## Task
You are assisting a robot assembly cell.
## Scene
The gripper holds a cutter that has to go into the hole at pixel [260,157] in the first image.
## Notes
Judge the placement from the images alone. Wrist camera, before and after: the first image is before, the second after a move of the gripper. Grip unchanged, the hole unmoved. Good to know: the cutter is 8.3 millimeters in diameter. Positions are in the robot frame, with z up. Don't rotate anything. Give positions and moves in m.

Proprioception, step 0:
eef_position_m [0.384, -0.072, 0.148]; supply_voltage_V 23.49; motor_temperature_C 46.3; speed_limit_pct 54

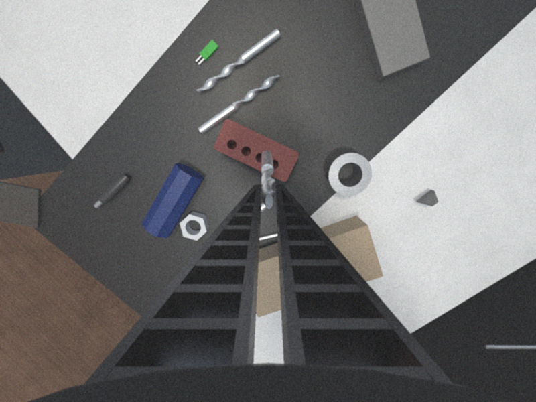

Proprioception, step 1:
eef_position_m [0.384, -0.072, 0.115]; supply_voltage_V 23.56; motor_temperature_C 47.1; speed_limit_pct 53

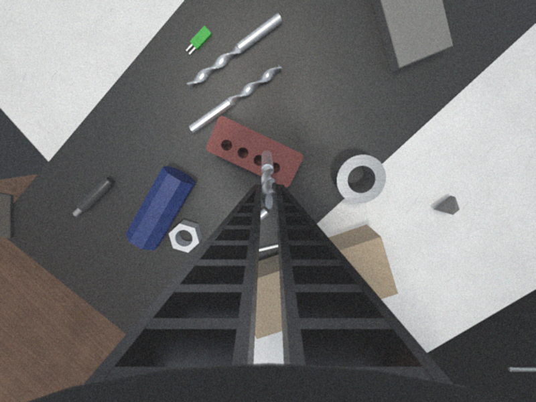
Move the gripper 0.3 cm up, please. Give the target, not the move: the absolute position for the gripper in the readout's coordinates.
[0.384, -0.072, 0.118]

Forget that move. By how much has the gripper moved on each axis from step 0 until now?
[0.000, 0.000, -0.033]

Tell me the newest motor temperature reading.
47.1 C
